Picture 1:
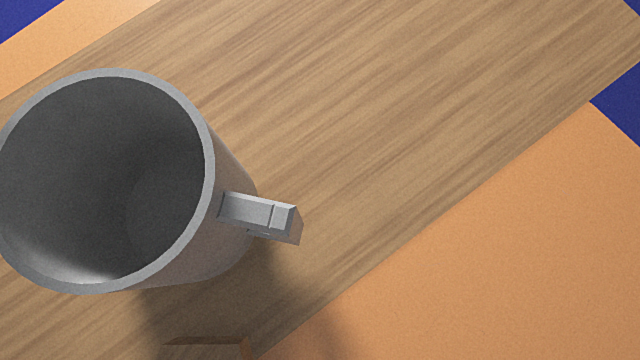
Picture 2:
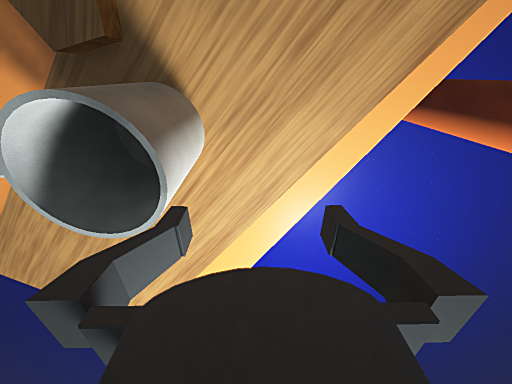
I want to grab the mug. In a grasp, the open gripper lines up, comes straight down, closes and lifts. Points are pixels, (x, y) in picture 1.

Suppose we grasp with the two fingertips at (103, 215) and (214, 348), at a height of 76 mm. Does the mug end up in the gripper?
Yes
